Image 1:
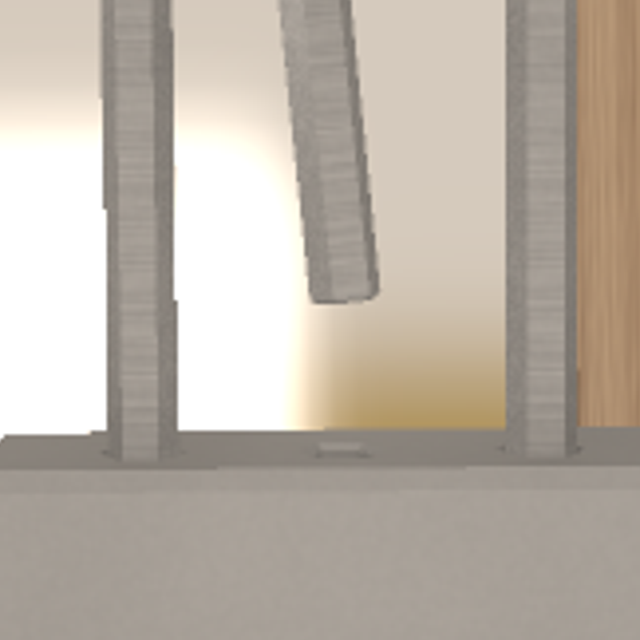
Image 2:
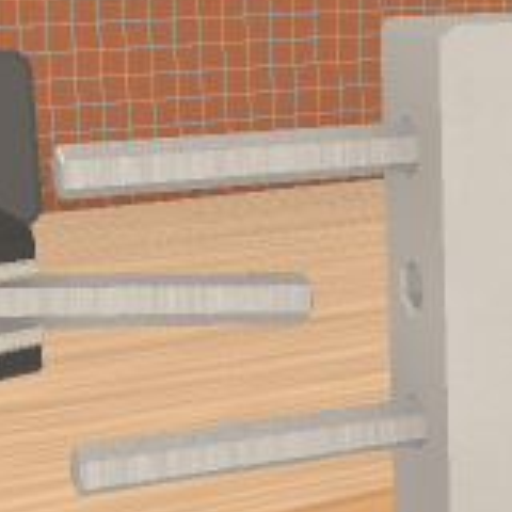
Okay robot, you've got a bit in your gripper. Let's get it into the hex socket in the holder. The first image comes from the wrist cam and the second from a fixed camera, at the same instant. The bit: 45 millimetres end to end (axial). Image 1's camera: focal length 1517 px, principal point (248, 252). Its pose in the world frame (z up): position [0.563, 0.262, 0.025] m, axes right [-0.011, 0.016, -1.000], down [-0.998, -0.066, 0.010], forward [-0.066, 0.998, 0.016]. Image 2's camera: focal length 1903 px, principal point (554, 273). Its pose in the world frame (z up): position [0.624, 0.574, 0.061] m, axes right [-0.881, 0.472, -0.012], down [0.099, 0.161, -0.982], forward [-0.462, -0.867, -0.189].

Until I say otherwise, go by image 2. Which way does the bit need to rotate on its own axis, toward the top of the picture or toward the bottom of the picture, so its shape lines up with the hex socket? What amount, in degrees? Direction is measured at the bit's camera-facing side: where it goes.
Unclear from this view: probably between 6 degrees down and 36 degrees down. A closer look or another angle would help.
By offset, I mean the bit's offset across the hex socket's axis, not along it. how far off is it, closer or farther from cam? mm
farther, 1 mm
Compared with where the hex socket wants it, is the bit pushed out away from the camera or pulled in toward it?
Pushed out
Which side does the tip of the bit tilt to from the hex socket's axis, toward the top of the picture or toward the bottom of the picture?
Down
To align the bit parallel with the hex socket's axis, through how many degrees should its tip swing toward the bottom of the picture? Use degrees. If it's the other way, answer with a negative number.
-5
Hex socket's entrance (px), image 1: (341, 450)
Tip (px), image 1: (345, 300)
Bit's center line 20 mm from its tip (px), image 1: (319, 42)
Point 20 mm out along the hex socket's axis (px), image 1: (339, 197)
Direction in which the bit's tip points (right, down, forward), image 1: [0.11, 0.99, 0.06]
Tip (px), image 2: (305, 298)
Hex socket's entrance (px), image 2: (410, 285)
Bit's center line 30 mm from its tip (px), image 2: (30, 301)
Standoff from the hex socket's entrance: 12 mm
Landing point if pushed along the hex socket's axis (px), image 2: (406, 286)
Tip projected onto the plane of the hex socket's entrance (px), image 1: (346, 453)
